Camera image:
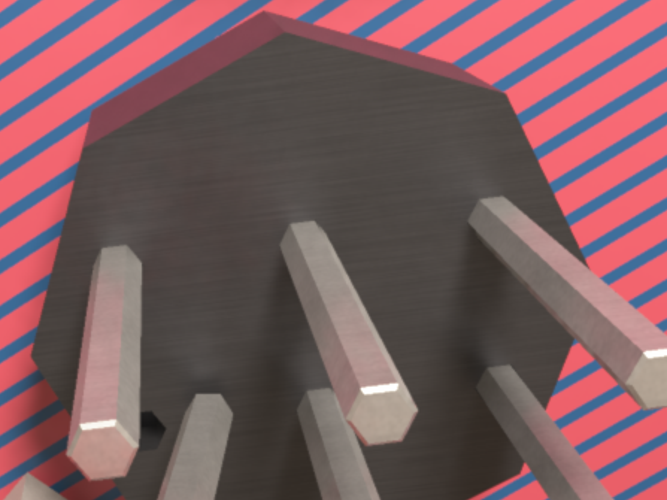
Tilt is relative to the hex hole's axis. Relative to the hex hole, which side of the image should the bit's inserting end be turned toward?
Left
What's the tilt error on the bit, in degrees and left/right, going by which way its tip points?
9° right
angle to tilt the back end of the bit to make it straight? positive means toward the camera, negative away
-2°
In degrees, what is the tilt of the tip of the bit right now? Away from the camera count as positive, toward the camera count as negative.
+2°
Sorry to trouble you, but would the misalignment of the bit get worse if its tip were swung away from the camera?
Yes
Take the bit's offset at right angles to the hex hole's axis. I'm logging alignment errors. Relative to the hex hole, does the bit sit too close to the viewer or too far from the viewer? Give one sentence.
It sits too close to the viewer.
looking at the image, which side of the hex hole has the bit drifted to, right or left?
right
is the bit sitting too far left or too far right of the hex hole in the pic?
too far right
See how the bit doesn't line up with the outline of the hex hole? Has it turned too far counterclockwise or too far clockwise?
clockwise
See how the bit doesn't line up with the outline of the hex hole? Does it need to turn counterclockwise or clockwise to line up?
counterclockwise
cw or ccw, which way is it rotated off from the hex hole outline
cw
